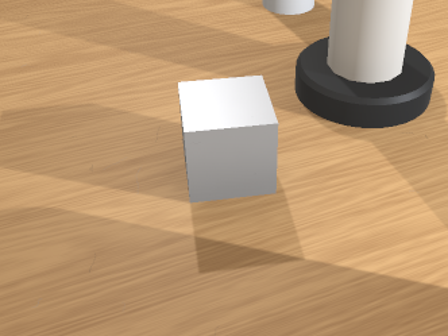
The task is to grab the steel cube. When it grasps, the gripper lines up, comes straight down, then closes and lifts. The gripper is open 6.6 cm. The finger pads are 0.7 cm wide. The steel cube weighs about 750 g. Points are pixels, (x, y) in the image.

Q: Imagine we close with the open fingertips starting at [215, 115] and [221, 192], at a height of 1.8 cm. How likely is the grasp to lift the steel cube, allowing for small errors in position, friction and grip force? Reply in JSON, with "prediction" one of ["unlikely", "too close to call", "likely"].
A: {"prediction": "likely"}
